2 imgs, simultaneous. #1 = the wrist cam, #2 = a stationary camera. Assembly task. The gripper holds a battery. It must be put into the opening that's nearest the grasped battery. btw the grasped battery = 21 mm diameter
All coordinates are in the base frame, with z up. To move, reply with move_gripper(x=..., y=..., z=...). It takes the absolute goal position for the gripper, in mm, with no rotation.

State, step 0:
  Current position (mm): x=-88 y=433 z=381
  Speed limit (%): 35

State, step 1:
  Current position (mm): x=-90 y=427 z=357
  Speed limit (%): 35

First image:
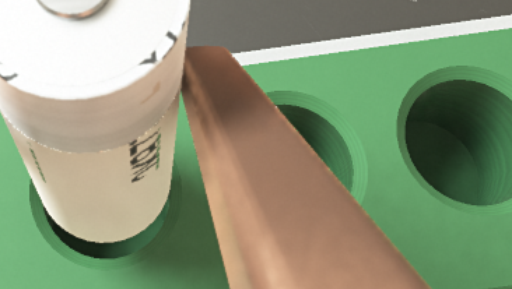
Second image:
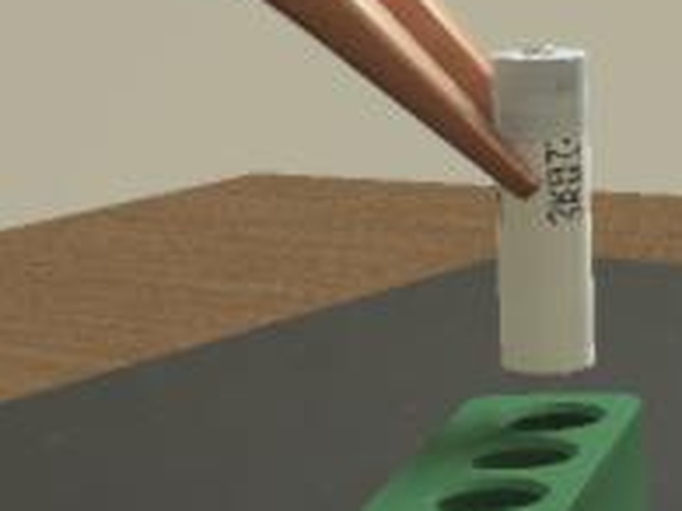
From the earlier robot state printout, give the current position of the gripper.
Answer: x=-90 y=427 z=357
